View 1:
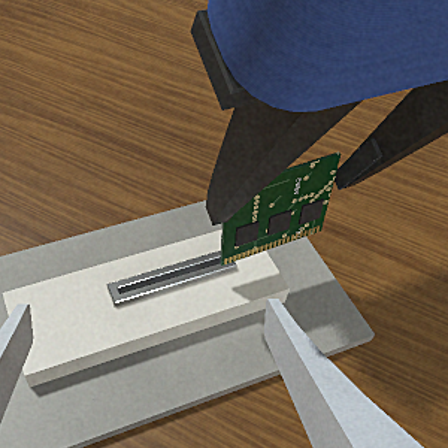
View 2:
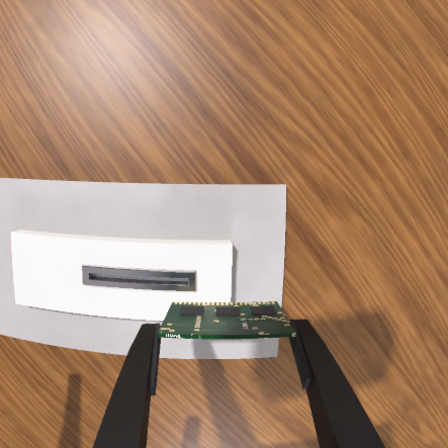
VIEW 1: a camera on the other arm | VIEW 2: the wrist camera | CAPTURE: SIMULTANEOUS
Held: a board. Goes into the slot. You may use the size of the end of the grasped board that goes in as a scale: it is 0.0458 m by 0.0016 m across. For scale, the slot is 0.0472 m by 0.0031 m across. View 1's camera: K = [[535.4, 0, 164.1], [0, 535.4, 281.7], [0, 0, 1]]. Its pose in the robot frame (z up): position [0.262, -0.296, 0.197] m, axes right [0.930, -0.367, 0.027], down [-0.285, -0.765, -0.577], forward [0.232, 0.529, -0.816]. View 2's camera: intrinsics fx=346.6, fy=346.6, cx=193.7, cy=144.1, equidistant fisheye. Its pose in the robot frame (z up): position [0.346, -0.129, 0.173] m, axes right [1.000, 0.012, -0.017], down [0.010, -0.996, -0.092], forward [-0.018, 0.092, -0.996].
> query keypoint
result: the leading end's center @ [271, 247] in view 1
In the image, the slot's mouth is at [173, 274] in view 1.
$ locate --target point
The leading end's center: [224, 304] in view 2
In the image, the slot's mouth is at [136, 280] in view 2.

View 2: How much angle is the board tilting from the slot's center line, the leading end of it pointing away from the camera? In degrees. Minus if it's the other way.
4.0
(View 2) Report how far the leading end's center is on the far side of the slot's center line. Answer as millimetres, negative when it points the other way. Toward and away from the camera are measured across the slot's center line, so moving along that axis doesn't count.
0.9
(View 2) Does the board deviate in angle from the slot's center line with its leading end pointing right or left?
right
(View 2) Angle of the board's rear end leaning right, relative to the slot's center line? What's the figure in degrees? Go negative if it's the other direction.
-3.7
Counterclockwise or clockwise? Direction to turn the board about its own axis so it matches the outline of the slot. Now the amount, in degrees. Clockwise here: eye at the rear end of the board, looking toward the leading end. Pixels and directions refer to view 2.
clockwise, 0.7°
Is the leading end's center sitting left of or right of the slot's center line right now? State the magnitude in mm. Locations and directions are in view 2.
right, 40.7 mm
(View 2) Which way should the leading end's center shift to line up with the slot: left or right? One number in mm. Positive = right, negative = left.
-40.7
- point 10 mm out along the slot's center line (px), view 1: [174, 259]
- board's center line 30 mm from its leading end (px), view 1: [280, 191]
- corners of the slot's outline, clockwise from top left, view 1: [117, 287], [223, 255], [226, 261], [119, 293]
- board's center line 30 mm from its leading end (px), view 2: [226, 327]
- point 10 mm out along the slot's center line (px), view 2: [132, 286]
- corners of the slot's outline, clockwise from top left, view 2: [88, 273], [188, 278], [188, 285], [88, 279]
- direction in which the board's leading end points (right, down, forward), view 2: [0.07, 0.17, 0.98]
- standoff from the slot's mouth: 9.1 mm
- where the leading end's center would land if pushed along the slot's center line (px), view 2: [223, 297]
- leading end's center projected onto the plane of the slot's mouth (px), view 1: [267, 260]
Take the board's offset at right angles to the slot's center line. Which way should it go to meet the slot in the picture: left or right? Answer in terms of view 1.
Left
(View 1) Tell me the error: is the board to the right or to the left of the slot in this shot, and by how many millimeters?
To the right, 37.5 millimeters
